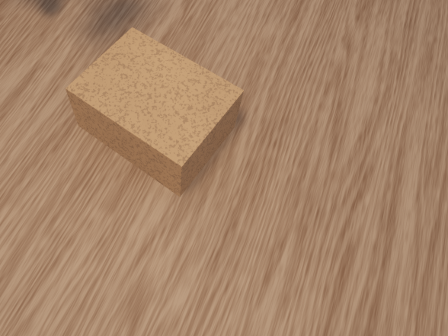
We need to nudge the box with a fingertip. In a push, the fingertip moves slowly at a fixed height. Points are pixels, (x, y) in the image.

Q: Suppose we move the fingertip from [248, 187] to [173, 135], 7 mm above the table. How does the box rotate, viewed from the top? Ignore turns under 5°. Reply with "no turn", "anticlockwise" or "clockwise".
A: no turn
